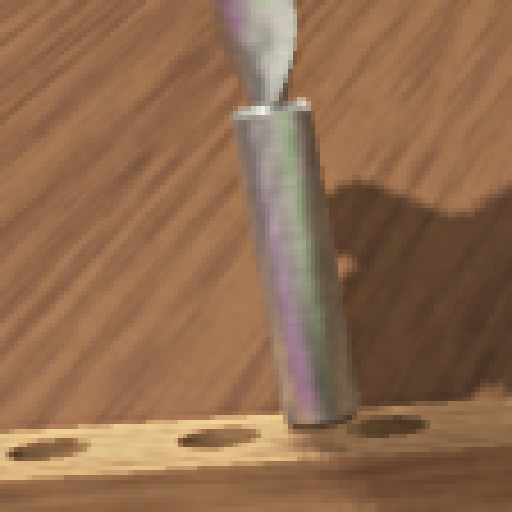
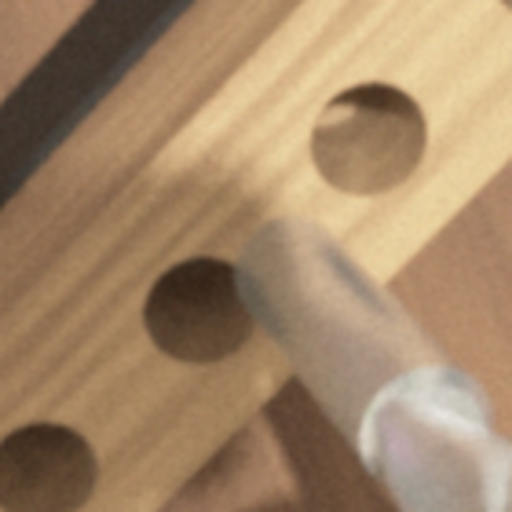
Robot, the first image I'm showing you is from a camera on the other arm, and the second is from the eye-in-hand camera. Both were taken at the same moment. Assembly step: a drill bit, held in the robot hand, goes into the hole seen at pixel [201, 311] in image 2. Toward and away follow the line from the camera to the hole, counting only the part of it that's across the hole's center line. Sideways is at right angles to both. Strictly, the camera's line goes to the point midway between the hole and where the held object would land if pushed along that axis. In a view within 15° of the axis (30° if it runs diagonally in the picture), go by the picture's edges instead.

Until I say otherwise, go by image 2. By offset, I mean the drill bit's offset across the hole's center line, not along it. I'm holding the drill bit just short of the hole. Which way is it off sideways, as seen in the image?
Right.
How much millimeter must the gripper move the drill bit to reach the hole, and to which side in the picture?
8.4 mm to the left
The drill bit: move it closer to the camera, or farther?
Farther
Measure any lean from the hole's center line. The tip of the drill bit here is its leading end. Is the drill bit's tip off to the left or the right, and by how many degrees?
The left, 5°
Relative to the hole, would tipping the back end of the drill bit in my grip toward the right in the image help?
No
